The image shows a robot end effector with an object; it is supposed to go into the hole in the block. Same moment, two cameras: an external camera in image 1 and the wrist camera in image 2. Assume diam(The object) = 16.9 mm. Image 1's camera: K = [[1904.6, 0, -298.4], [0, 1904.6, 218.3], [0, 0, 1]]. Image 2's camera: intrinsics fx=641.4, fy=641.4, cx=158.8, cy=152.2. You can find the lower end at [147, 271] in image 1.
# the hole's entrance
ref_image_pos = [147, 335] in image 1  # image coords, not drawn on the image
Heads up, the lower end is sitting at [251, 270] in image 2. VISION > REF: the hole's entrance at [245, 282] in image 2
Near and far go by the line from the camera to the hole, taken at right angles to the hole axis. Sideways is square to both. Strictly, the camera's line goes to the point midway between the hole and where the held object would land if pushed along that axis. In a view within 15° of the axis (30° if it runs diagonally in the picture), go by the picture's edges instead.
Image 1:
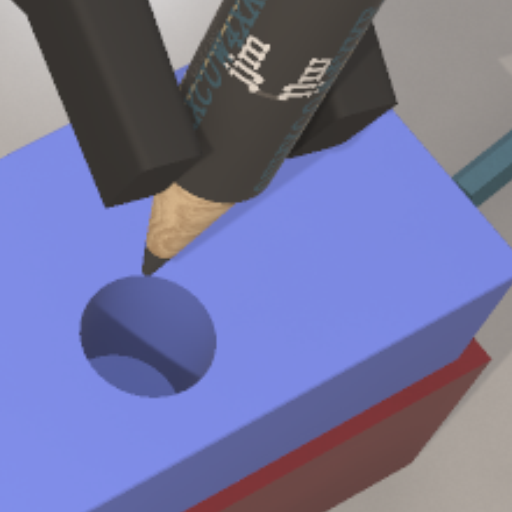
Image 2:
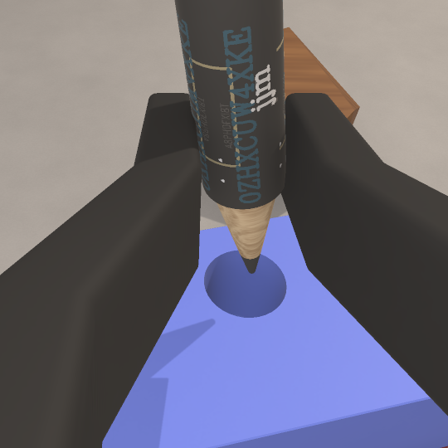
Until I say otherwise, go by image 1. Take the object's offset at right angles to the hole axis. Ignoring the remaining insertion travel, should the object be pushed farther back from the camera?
No.
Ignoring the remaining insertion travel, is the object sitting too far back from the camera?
Yes.
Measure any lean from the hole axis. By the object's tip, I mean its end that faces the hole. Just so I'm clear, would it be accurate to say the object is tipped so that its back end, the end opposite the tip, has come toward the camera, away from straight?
No
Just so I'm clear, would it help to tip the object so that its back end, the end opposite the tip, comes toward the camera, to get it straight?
Yes
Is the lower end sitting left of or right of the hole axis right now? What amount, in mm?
3 mm left
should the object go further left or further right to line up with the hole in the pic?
further right
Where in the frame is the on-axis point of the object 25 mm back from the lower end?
[199, 179]
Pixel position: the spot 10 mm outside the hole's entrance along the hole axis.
[158, 307]
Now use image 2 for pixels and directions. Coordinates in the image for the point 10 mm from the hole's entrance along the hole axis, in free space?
[248, 257]
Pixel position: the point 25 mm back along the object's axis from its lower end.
[245, 200]
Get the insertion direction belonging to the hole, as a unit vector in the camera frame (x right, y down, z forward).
[0.00, 0.74, 0.67]
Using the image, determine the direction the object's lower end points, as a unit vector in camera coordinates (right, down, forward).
[0.15, 0.71, 0.68]
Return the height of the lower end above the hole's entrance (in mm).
12
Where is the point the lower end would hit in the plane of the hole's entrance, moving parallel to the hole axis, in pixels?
[247, 300]
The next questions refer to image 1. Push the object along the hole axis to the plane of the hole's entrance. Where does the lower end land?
[134, 305]
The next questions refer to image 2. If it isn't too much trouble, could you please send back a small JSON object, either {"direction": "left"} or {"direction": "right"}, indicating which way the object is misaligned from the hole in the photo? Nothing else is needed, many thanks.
{"direction": "right"}
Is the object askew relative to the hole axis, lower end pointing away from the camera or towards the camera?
away
